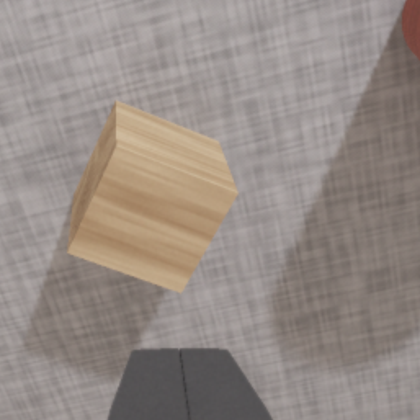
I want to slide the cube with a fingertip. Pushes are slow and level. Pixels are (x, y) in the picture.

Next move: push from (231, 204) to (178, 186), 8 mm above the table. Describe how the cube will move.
It slides along with almost no turn.
